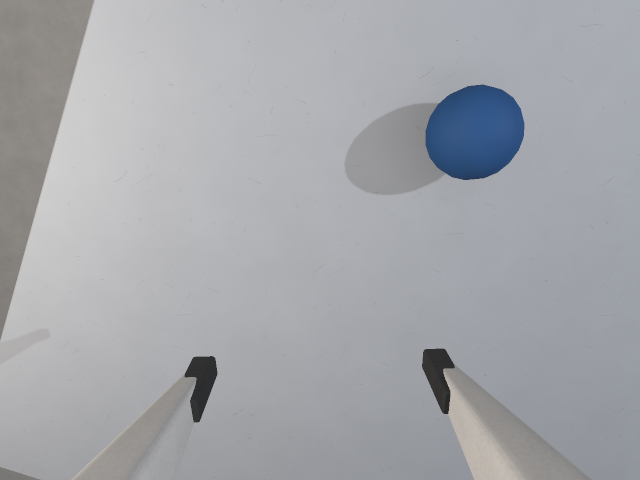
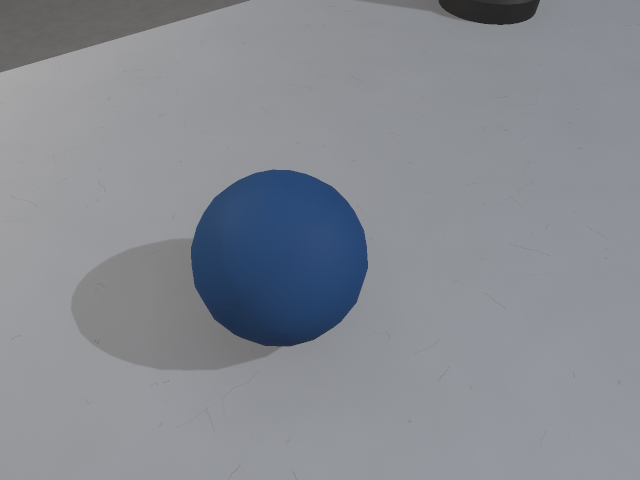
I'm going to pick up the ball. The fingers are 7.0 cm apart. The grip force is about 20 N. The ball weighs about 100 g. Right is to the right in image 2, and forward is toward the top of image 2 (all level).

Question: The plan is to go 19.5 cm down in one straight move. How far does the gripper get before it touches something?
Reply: All the way
